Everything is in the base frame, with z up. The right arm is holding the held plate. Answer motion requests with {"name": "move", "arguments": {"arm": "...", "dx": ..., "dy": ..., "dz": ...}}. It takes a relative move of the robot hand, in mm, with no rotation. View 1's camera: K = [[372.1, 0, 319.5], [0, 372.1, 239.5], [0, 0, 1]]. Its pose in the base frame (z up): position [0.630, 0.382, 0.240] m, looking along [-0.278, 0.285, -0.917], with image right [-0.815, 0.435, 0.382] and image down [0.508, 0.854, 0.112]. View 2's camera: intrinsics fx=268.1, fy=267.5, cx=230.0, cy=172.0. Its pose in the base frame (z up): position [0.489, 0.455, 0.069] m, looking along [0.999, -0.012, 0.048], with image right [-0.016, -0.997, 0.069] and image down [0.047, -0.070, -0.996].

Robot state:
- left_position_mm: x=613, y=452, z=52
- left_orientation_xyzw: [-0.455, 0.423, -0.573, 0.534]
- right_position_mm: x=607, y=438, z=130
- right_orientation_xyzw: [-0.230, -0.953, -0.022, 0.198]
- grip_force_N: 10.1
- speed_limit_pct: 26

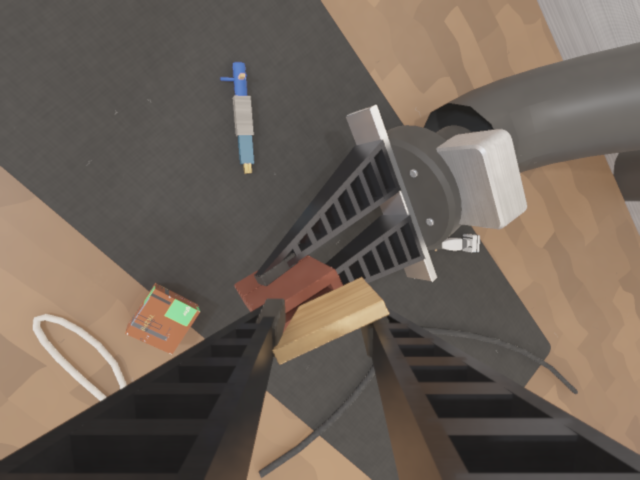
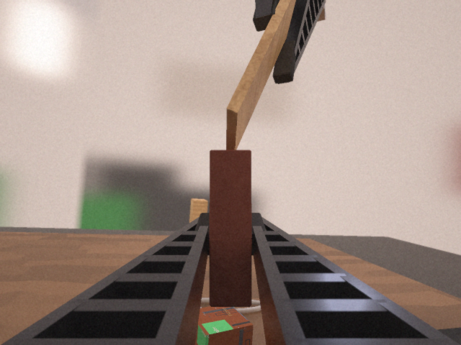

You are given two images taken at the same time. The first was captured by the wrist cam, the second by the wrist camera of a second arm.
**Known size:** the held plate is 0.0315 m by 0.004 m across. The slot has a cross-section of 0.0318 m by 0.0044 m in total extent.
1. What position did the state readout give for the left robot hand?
x=613, y=452, z=52
